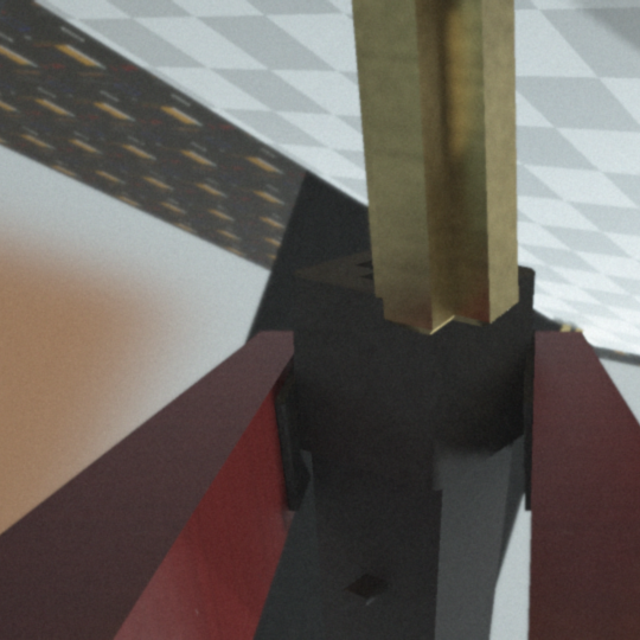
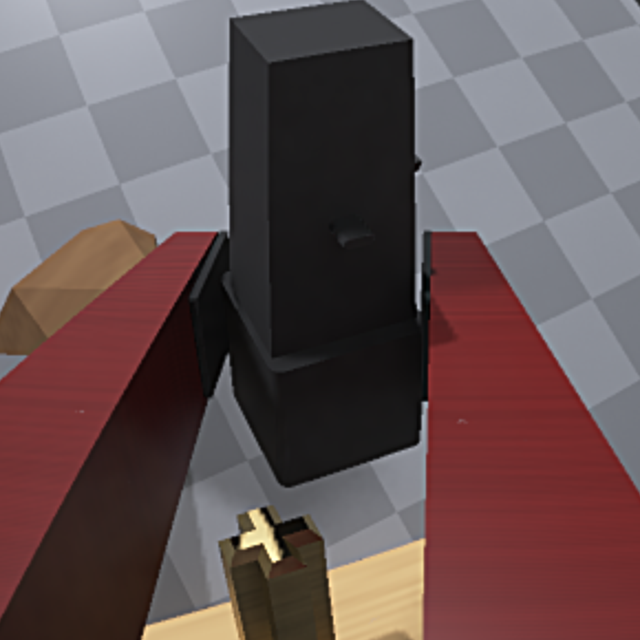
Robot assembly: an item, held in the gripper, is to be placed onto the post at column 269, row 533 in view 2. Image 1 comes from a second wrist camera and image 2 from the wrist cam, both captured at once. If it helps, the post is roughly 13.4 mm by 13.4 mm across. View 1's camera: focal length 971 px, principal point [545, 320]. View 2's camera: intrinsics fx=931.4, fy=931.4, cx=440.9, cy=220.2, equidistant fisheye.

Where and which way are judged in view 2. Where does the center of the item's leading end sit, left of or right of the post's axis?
right

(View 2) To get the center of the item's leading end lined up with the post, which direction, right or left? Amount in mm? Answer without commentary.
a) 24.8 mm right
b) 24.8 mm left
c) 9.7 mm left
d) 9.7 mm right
c

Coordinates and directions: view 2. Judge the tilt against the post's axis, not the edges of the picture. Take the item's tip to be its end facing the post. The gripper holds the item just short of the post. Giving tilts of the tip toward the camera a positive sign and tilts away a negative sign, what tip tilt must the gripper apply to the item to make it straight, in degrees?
+9°

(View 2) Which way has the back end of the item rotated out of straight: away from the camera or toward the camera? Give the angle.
Toward the camera, 9°

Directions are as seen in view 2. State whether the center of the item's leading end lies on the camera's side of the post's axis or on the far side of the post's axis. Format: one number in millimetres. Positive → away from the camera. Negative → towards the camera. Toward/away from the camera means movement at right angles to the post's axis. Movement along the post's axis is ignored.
19.3

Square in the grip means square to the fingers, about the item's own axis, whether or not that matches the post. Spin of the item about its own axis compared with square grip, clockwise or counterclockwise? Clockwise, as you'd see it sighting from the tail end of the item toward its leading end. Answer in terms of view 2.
counterclockwise

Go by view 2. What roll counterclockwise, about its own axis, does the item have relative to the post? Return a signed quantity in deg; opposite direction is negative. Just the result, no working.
1

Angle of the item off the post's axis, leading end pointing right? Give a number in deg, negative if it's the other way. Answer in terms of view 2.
-2

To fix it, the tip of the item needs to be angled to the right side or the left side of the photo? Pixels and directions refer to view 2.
It needs to be angled to the right side.
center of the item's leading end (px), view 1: [418, 270]
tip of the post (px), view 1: [447, 311]
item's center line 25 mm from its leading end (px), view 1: [413, 456]
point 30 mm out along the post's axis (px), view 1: [458, 549]
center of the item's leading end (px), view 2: [324, 417]
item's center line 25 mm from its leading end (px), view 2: [320, 284]
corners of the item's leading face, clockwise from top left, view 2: [230, 389], [360, 352], [424, 444], [282, 491]
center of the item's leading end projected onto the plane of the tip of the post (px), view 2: [326, 438]
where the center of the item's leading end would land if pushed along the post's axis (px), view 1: [416, 238]

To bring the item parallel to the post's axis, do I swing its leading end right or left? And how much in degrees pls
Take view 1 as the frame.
5° left
